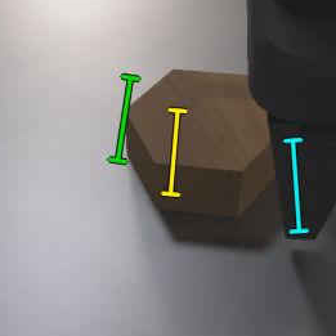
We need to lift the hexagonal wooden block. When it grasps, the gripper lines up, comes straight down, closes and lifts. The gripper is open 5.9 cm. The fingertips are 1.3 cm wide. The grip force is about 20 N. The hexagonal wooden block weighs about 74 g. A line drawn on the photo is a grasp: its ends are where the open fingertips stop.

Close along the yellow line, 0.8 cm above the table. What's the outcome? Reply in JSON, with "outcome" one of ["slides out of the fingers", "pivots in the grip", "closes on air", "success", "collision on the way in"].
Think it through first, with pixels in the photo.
Open fingertips: [170, 194] and [177, 110]
Way in: a finger hits the hexagonal wooden block at [184, 161].
Answer: {"outcome": "collision on the way in"}
